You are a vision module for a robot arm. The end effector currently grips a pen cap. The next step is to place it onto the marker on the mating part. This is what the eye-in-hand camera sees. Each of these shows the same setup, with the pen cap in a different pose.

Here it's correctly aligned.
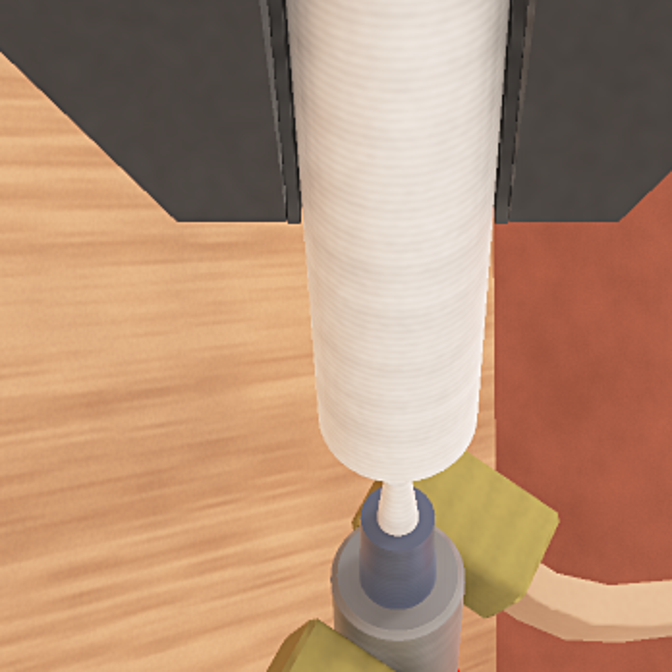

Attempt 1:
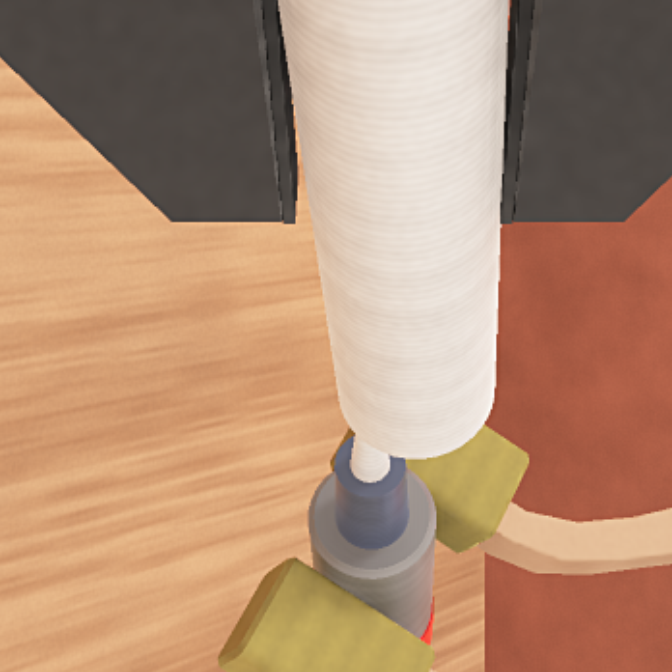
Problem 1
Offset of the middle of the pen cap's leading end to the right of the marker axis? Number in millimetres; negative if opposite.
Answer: 3.6

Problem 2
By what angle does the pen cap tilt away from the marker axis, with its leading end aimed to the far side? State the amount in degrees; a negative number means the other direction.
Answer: 1

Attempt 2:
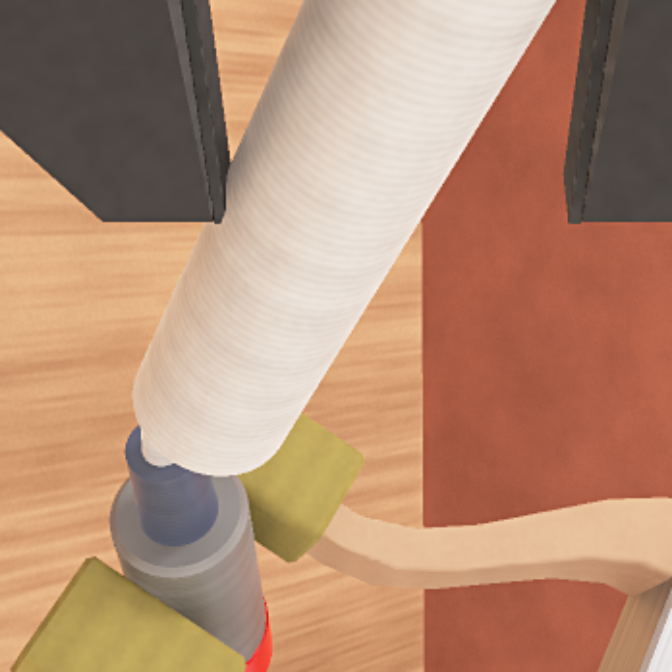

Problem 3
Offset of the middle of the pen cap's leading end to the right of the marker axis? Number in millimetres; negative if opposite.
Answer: 4.0

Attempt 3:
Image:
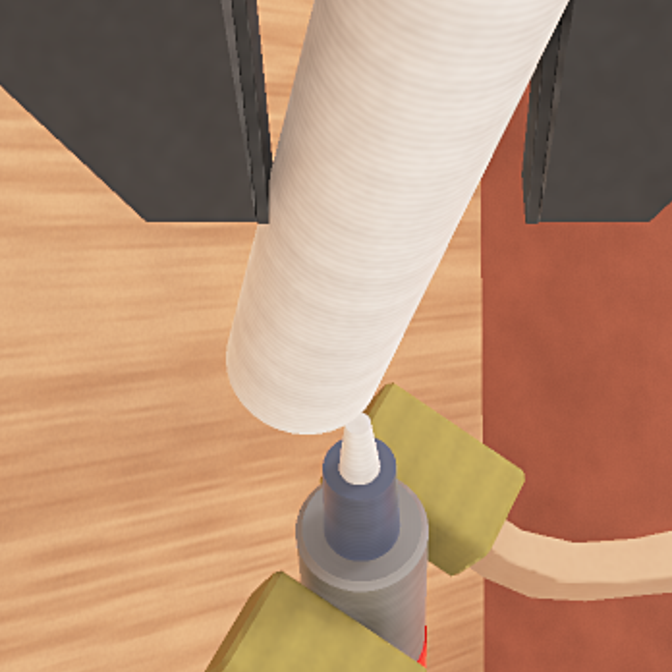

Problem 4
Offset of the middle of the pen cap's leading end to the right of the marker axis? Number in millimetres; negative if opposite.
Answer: -3.8

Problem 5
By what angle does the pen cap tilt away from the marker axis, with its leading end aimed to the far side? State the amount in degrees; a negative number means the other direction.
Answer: 11

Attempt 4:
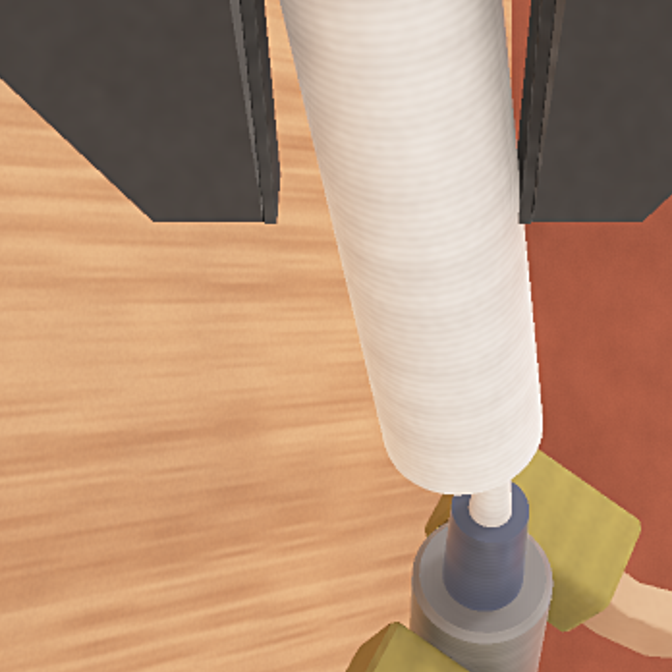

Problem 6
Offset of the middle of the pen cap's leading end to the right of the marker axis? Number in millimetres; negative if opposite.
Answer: -2.6

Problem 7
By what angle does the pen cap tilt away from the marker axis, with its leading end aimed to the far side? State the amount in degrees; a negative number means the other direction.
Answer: 1

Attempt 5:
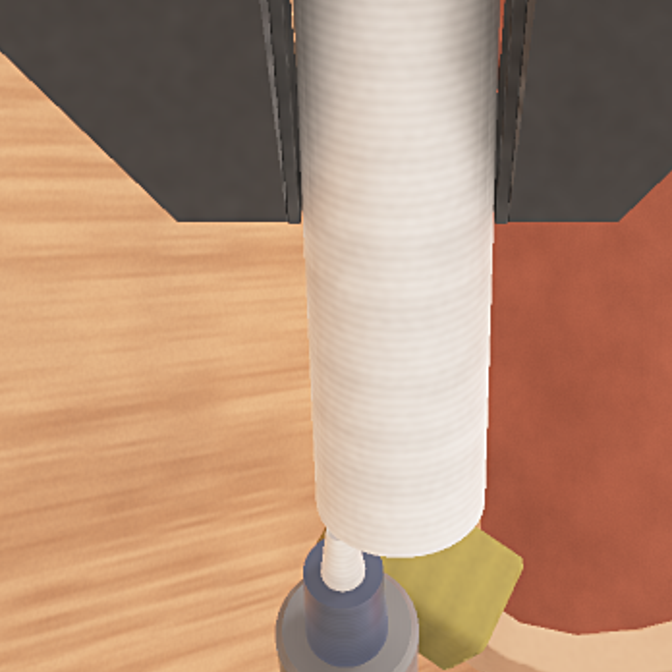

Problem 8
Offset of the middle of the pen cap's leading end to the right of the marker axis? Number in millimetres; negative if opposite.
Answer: 4.2

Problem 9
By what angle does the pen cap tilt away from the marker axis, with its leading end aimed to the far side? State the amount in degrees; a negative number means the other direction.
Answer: -19

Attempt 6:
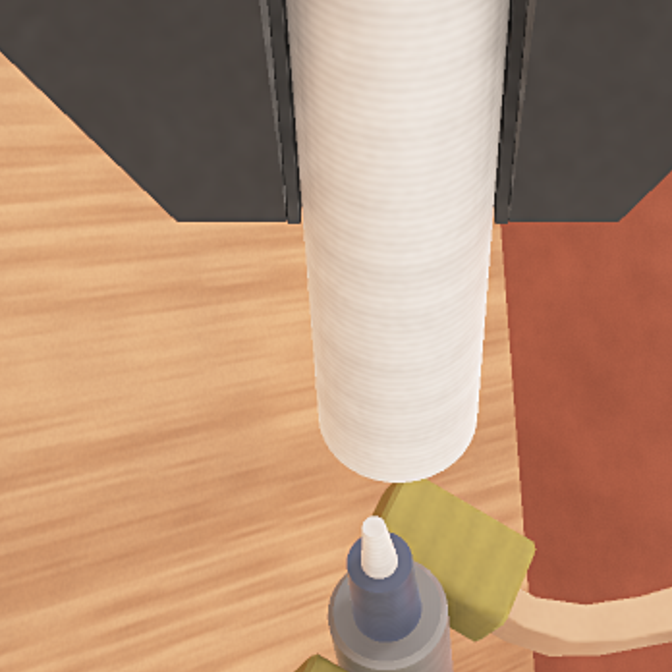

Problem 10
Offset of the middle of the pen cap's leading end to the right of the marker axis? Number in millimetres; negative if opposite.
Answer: 3.1
